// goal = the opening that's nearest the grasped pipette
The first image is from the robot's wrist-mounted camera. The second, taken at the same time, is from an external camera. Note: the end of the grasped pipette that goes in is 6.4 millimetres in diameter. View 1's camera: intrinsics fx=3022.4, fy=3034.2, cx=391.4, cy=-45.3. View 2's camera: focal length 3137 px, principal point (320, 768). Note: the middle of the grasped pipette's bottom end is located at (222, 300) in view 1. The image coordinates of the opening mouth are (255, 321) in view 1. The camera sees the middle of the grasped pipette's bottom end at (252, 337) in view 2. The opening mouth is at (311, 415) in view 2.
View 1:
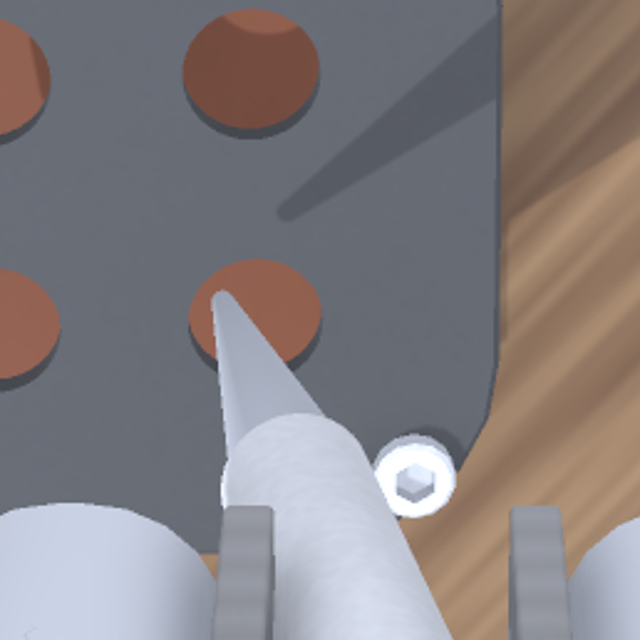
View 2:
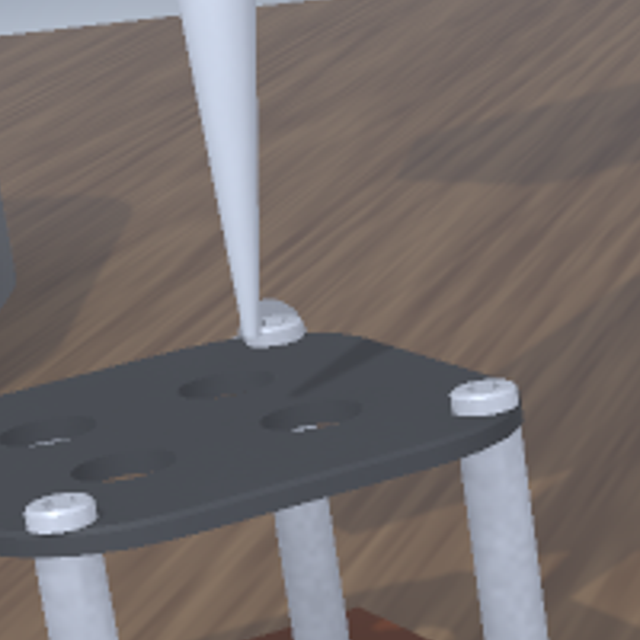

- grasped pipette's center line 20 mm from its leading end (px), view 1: (269, 418)
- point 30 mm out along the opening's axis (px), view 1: (275, 562)
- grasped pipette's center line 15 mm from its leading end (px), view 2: (232, 145)
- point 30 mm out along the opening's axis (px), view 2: (253, 33)
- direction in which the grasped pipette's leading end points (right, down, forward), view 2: [0.10, 0.97, 0.22]
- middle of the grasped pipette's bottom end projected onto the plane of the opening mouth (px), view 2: (264, 413)
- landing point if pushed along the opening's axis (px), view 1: (219, 258)

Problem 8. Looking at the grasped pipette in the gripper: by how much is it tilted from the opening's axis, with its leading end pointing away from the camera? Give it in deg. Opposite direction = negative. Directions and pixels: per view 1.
5.7

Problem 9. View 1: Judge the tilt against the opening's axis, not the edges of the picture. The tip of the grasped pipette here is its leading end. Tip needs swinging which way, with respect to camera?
Toward the camera.

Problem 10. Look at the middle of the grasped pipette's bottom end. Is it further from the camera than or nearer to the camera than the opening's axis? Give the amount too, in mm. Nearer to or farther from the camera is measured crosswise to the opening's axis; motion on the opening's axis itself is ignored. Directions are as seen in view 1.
4 mm nearer

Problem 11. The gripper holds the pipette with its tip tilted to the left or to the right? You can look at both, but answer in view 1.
The tip is tilted to the left.

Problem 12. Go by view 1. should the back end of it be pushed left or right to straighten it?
left

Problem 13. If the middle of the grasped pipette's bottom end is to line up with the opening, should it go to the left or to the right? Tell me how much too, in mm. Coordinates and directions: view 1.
2 mm right

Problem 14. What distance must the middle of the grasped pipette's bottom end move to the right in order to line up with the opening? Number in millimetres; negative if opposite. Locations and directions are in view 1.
2
